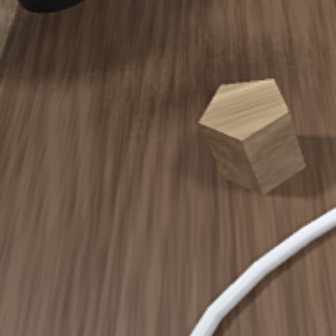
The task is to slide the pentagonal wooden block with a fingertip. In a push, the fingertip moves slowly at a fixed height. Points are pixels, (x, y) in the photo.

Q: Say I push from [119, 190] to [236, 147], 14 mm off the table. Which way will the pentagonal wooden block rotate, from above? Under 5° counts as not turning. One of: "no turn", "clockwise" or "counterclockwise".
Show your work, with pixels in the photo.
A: In the photo, it goes mostly right.
The center of mass is at [255, 135]. Projected to the push's height, it's at [257, 140].
The push's line passes through the center of mass.
Pushing right, through the center of mass, slides it with almost no turn.
Answer: no turn
